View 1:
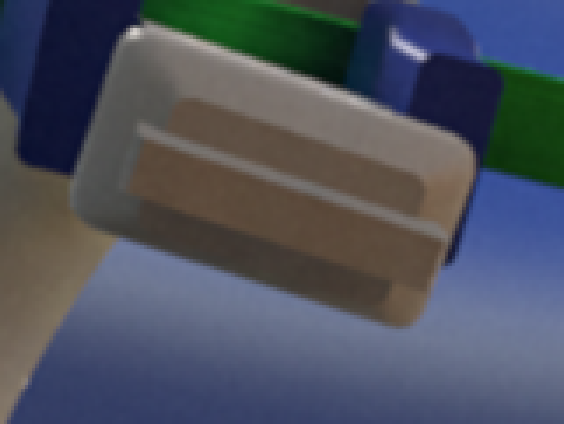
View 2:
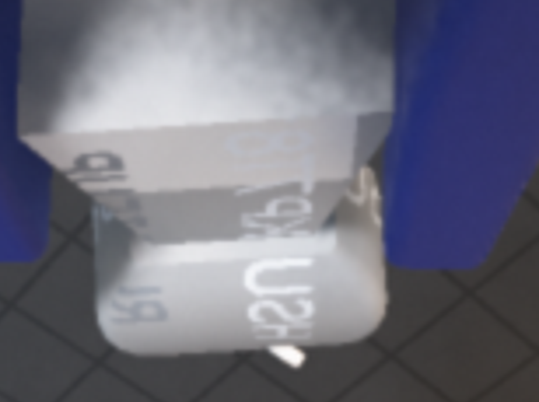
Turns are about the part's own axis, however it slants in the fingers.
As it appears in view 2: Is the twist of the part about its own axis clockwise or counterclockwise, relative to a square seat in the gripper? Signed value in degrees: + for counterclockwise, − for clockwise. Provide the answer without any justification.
5
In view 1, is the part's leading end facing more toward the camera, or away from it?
Toward
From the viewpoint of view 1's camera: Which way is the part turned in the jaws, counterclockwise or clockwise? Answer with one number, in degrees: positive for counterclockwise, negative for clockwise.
-5
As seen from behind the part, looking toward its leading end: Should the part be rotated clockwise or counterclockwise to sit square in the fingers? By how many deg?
5 degrees clockwise
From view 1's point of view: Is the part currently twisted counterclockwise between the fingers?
No
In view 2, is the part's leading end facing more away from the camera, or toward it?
Away
